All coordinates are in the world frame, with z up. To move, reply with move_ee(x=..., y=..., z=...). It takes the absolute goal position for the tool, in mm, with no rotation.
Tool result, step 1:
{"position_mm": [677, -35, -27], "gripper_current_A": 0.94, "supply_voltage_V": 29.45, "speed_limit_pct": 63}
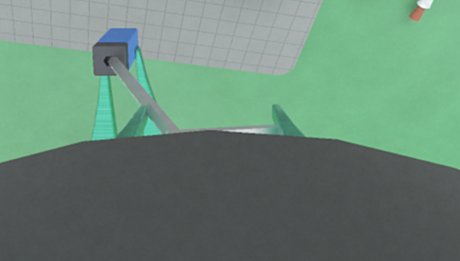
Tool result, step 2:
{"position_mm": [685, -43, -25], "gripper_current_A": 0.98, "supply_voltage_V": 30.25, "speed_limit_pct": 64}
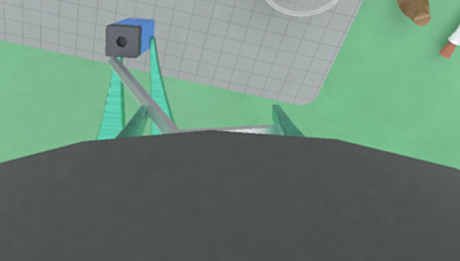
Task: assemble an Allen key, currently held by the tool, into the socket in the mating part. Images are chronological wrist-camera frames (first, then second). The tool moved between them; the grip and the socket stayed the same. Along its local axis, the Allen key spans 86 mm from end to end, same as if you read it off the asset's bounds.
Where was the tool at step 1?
[677, -35, -27]
